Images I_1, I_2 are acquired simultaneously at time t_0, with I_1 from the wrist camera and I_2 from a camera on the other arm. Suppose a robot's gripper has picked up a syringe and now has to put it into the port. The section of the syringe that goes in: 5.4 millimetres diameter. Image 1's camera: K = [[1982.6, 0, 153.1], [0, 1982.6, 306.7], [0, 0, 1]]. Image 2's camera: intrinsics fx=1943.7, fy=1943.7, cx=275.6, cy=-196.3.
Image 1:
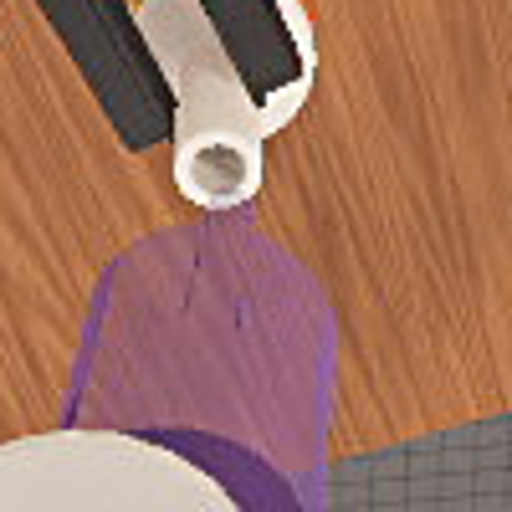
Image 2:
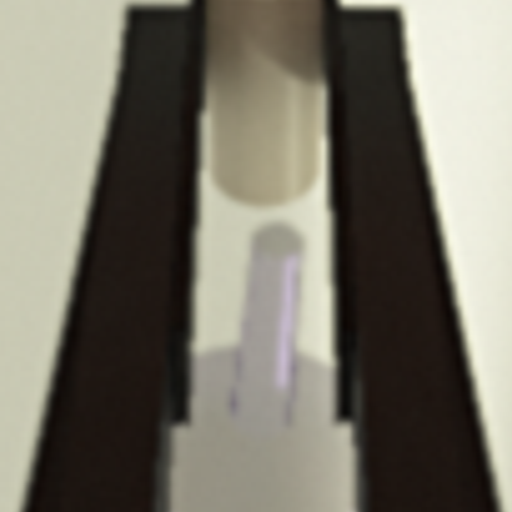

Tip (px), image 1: [229, 205]
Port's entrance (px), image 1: [218, 169]
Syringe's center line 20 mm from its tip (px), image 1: [213, 307]
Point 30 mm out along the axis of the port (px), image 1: [217, 320]
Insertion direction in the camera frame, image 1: [0.03, -0.52, 0.85]
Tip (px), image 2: [278, 239]
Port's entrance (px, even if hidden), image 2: [264, 167]
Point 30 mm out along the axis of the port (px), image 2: [264, 413]
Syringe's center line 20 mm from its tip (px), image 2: [262, 406]
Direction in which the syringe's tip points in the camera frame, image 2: [0.07, -0.86, -0.51]
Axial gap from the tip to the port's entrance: 8 mm
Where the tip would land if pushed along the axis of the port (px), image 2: [278, 165]
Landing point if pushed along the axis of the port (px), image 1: [229, 167]

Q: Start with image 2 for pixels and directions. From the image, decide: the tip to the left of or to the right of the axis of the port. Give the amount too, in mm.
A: 1 mm right

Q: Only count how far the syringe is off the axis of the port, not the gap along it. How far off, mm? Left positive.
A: -1 mm

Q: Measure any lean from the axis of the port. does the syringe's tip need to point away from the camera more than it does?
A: no

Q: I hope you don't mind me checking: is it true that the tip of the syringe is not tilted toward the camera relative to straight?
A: Yes

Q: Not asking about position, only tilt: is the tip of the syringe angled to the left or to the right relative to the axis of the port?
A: Right

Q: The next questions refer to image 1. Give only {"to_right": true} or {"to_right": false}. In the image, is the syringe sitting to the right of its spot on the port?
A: {"to_right": true}

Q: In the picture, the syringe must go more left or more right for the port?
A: More left
